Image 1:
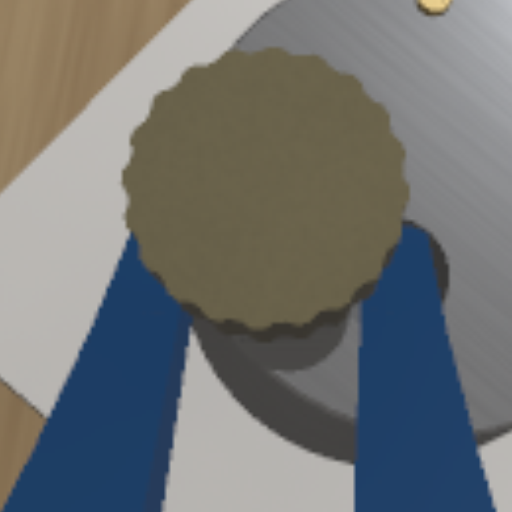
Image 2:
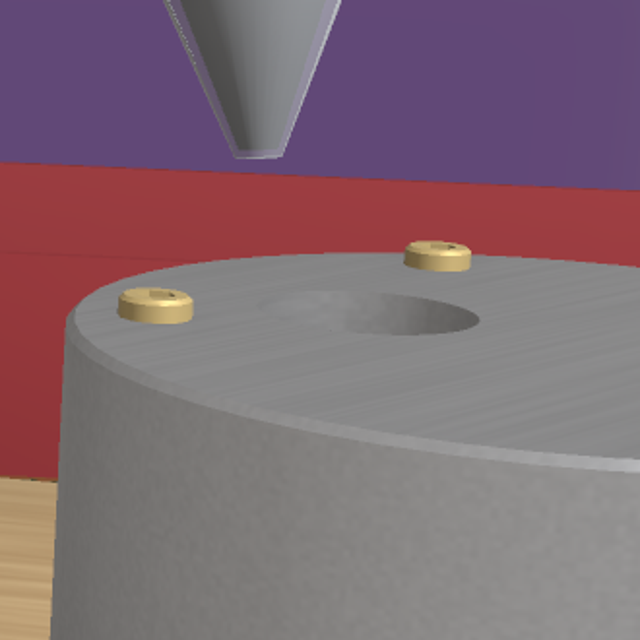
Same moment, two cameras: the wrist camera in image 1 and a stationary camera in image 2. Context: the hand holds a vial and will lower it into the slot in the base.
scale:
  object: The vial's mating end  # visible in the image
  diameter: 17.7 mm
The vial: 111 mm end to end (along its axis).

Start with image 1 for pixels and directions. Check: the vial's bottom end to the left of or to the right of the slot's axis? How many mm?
Left, 17.2 mm
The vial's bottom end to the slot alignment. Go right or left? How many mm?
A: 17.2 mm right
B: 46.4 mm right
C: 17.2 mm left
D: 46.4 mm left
A
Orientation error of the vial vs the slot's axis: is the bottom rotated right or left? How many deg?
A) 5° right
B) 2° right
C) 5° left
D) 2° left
A
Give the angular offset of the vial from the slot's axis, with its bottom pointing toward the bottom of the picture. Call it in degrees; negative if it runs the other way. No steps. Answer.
-6
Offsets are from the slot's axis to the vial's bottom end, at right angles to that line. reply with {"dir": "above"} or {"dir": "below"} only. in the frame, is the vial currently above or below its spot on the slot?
{"dir": "below"}
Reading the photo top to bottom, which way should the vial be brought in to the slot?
Toward the top
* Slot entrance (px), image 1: [390, 274]
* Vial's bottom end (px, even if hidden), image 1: [290, 319]
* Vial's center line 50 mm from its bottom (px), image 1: [283, 280]
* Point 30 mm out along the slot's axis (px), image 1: [420, 228]
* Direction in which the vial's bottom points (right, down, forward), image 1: [-0.06, 0.17, 0.98]
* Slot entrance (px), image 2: [367, 311]
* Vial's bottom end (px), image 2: [258, 157]
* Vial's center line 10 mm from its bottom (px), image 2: [255, 51]
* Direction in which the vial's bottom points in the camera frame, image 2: [0.05, 0.98, 0.18]
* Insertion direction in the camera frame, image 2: [-0.04, 0.96, 0.28]
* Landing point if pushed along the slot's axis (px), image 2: [250, 271]
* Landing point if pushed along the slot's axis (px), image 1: [284, 332]
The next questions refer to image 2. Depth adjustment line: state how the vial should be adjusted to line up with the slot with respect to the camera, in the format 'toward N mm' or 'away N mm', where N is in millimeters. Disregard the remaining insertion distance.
toward 16.6 mm
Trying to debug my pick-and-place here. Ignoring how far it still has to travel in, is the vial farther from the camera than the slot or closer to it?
Farther
